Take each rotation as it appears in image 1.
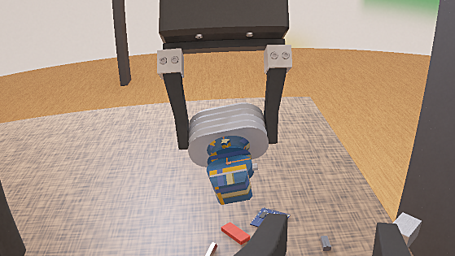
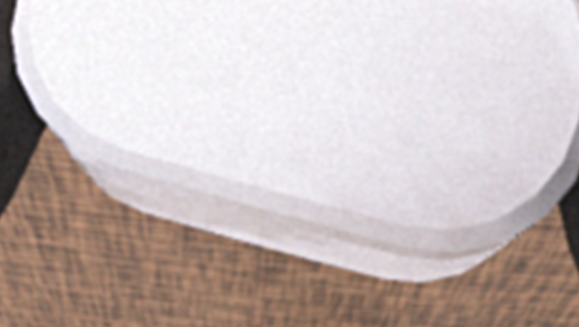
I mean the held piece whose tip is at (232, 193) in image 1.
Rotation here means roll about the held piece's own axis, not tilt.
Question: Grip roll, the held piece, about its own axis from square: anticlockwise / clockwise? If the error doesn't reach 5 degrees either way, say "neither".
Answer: anticlockwise
